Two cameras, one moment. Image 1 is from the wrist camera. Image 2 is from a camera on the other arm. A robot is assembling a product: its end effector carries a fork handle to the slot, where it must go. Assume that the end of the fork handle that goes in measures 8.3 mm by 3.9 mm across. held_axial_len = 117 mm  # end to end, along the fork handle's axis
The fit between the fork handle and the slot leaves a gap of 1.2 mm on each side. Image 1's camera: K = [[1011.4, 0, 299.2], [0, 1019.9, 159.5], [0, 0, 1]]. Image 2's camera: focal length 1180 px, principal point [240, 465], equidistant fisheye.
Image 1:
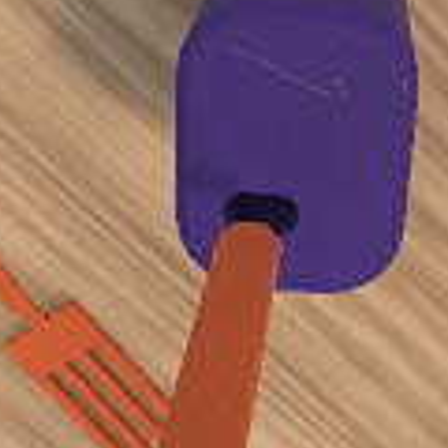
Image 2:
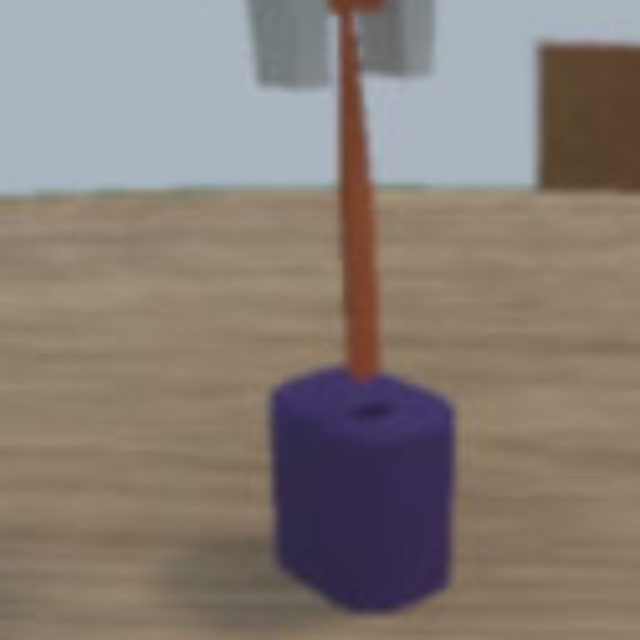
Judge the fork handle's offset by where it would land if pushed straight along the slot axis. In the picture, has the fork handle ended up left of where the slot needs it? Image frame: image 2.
Yes
